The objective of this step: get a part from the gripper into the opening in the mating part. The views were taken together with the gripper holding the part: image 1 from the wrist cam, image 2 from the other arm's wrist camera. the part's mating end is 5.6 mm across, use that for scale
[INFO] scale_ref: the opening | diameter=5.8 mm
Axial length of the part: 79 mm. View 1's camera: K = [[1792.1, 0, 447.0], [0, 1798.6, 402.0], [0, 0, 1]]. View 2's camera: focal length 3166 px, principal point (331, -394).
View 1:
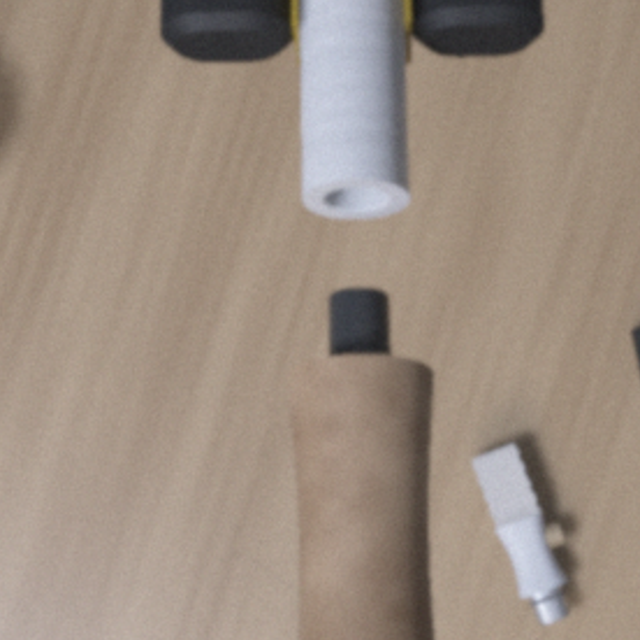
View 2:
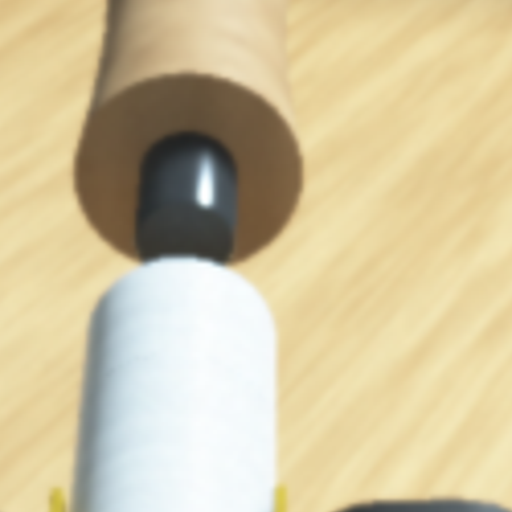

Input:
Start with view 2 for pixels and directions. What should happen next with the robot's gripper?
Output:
It's lined up and straight, so push it straight in.
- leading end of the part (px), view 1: (358, 296)
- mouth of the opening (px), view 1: (356, 199)
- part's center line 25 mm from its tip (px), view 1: (365, 575)
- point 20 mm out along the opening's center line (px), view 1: (361, 414)
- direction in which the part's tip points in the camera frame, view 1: [-0.03, -0.96, 0.26]
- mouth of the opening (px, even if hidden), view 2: (179, 341)
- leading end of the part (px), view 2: (184, 244)
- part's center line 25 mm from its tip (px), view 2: (195, 24)
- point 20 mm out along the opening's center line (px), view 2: (189, 142)
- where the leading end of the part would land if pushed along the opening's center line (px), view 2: (179, 341)
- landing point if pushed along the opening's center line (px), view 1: (356, 199)
